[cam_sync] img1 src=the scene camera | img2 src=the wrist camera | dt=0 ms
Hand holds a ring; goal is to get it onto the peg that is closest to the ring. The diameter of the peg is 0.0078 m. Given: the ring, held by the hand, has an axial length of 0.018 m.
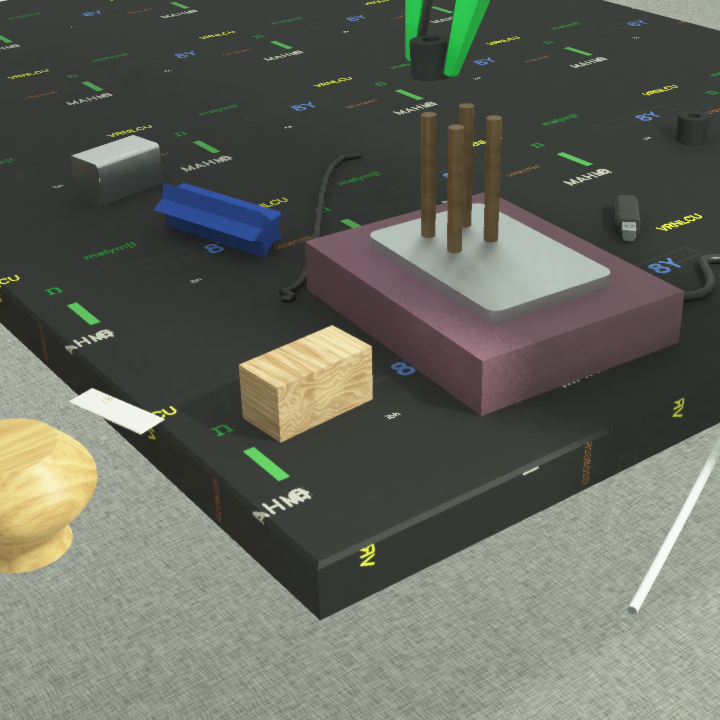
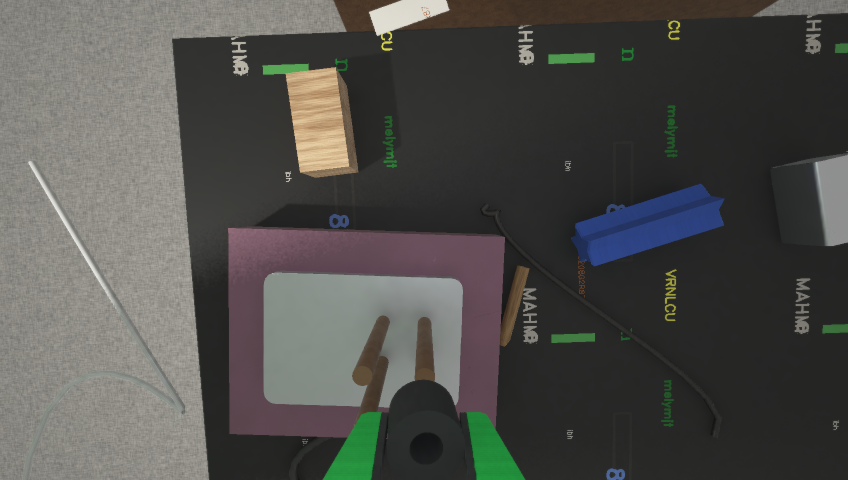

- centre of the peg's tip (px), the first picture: (428, 114)
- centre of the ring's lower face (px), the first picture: (432, 75)
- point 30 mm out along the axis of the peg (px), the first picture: (429, 56)
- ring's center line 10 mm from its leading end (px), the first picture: (431, 56)
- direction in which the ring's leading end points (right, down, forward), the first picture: [0.06, 0.90, 0.44]
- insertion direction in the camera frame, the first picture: [0.02, 0.87, 0.49]
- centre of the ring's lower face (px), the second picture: (421, 411)
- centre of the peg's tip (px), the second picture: (424, 378)
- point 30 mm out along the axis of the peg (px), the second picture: (425, 424)
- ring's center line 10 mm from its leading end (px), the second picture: (424, 430)
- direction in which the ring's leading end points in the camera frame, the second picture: [-0.07, -0.07, 1.00]
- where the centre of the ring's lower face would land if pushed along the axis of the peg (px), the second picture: (422, 381)
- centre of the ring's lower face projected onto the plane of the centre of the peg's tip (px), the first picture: (432, 114)
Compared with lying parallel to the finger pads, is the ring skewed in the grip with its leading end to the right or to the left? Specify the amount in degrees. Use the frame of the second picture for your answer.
4° left
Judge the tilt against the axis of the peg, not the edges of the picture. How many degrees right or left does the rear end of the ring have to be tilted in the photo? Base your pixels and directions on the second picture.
4° left.
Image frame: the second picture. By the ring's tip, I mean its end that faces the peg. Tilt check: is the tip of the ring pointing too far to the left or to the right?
left
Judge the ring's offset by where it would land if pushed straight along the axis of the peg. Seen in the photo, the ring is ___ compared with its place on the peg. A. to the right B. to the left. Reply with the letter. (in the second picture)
B
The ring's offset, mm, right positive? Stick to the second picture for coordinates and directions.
-1 mm
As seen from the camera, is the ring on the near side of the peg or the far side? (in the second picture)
far
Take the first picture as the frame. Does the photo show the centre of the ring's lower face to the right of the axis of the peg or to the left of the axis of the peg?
right
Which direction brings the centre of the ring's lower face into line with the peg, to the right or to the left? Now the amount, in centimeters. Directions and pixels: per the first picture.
0.2 cm left
